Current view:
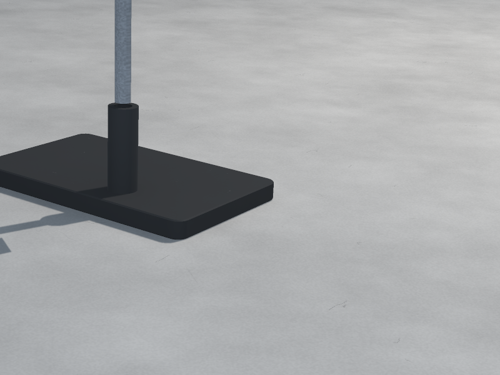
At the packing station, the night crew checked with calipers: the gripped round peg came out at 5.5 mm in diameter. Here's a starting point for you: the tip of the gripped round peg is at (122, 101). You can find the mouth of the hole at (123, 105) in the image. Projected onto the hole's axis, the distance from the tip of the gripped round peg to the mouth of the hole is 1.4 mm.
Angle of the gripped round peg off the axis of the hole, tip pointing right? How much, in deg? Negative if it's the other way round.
0.3
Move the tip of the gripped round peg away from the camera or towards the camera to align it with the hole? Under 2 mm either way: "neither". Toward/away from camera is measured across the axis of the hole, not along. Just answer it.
neither
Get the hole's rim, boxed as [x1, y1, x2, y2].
[114, 103, 132, 108]
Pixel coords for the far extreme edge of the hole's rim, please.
(123, 103)
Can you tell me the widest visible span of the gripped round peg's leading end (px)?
16 px
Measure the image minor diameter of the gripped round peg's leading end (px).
4 px
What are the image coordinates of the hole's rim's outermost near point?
(123, 108)
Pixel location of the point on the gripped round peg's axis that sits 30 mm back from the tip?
(123, 13)
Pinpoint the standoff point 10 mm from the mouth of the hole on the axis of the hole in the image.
(123, 76)
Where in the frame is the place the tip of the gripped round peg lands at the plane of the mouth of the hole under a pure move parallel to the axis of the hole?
(122, 105)
